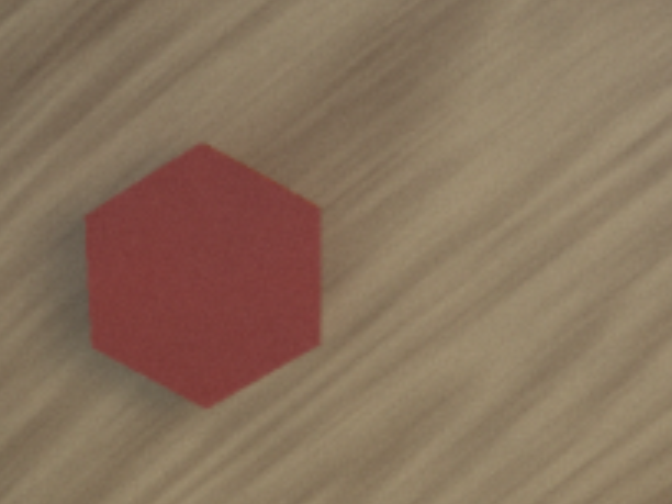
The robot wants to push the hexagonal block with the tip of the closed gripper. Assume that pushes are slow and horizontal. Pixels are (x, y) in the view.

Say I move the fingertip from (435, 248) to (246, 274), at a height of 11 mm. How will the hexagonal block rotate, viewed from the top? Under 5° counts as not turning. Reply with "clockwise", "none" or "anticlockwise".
none

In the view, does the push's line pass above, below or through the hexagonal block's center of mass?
Through it

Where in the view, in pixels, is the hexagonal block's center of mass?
(205, 275)

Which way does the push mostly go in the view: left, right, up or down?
left
